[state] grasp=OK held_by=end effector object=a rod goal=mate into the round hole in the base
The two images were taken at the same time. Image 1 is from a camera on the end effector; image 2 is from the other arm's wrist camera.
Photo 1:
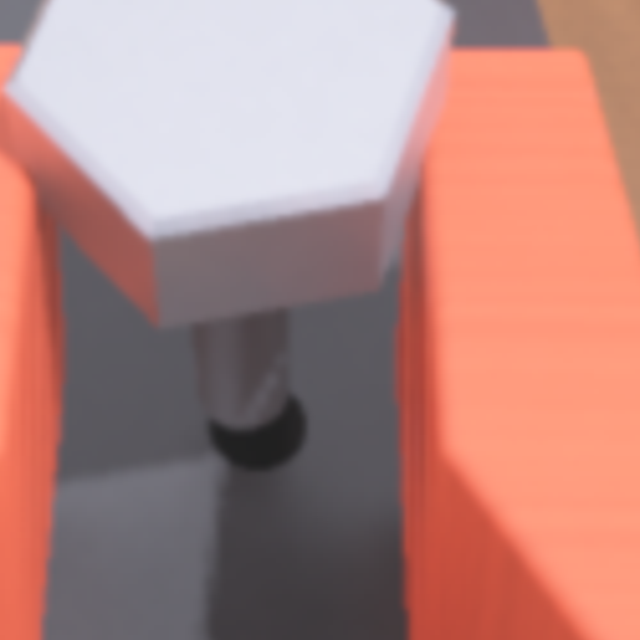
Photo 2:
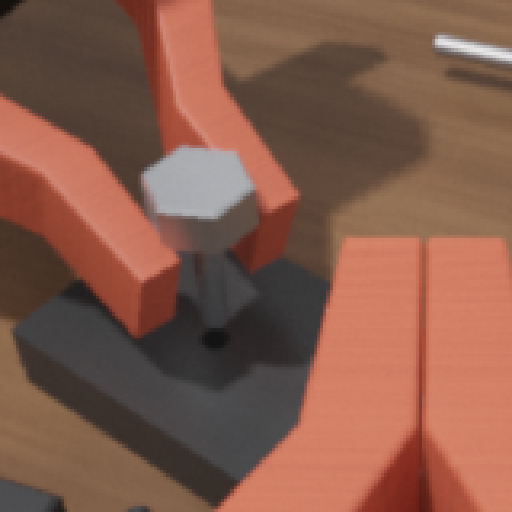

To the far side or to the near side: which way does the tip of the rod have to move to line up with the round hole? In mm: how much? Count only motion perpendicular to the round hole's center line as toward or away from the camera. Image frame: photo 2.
0 mm
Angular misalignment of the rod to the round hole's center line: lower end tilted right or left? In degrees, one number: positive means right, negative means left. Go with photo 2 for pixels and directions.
-1
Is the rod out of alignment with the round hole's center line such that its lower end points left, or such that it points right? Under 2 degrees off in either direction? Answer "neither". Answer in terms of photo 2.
neither
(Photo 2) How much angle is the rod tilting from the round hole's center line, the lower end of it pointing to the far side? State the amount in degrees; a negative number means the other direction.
0
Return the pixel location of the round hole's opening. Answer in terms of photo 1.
(257, 425)
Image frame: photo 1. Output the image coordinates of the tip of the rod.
(243, 390)
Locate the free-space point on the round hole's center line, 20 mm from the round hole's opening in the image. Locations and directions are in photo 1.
(260, 226)
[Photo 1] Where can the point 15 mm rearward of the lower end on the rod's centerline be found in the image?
(237, 235)
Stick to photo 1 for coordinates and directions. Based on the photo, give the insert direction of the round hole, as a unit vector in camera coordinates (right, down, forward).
[0.01, 0.44, 0.90]
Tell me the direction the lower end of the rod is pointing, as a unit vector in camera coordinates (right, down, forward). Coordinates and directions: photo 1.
[0.03, 0.45, 0.89]
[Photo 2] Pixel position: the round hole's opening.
(215, 338)
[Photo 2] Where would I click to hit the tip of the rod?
(216, 320)
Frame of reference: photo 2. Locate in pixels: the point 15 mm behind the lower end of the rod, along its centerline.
(207, 253)
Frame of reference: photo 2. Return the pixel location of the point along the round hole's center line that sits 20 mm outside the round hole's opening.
(200, 251)
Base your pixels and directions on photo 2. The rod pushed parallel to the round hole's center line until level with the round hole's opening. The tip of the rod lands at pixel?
(218, 336)
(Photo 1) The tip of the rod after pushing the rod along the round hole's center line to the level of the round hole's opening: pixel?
(243, 425)
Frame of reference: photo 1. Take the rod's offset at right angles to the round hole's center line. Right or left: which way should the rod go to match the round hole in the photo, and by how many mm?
Right, 1 mm
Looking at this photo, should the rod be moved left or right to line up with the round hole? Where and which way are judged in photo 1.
It should be moved right.
